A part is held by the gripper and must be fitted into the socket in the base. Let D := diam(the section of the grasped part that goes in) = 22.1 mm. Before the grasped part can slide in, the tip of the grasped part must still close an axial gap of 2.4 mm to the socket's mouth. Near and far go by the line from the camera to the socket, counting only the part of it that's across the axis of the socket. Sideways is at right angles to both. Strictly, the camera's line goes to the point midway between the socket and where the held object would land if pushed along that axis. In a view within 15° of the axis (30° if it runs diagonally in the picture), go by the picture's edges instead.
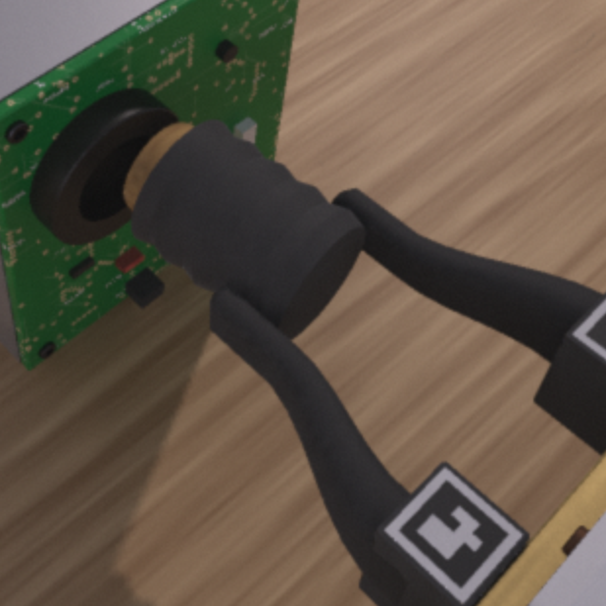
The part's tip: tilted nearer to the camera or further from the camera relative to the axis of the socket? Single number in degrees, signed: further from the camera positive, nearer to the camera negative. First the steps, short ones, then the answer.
If it were straight, the part would be seen about 63° from end-on
It's seen about 66° from end-on
Its rear end leans 66 - 63 = 3° further from the camera, so its tip points nearer to the camera
So: -3

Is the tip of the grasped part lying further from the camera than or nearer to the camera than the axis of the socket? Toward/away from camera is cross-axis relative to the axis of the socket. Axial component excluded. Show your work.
Tip at (158, 164), socket at (120, 179)
Gap along the axis ≈ 2.4 mm
Pushed straight in, it lands at (150, 157)
Its miss has a component of 8.5 px further from the camera
Scale that way ≈ 2.2 px/mm
Offset = 8.5 / 2.2 = 3.9 mm
So: Further

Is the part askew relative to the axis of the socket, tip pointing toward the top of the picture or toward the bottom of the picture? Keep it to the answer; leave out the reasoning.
Down
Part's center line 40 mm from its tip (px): (306, 273)
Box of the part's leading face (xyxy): [124, 122, 190, 204]
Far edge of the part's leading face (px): (172, 178)
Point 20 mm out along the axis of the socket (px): (184, 237)
